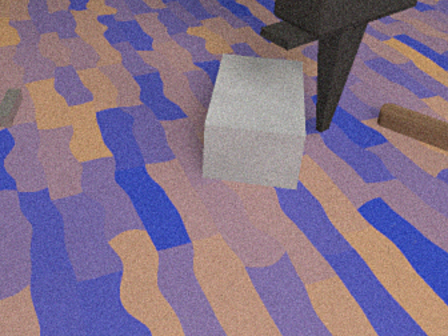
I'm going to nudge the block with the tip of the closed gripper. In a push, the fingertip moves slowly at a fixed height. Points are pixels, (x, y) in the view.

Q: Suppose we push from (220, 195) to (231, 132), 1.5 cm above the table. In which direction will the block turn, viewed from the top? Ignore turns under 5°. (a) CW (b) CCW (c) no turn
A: a
